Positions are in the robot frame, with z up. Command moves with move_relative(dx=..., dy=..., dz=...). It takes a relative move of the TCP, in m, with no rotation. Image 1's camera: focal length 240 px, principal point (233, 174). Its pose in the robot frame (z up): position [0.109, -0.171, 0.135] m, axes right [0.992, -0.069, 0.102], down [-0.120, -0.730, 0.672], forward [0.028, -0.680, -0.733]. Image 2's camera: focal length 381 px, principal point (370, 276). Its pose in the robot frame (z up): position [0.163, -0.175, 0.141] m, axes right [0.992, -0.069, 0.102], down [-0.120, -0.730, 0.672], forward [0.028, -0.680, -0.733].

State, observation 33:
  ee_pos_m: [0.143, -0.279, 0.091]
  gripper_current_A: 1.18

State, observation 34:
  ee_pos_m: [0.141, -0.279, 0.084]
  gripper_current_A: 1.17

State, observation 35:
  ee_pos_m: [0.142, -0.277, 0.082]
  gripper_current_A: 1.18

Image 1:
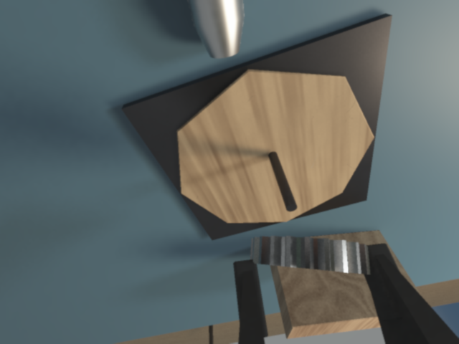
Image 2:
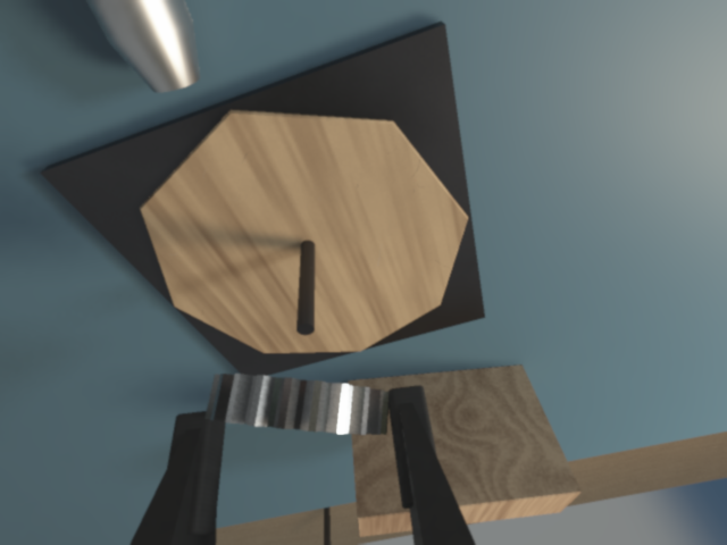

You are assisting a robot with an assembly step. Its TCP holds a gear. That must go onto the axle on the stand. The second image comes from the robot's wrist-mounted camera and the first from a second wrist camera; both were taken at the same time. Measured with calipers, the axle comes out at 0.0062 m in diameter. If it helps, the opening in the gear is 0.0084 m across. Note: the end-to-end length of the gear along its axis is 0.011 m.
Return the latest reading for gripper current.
1.18 A
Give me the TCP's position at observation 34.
[0.141, -0.279, 0.084]
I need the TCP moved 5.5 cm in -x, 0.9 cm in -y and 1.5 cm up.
move_relative(dx=-0.055, dy=-0.009, dz=0.015)
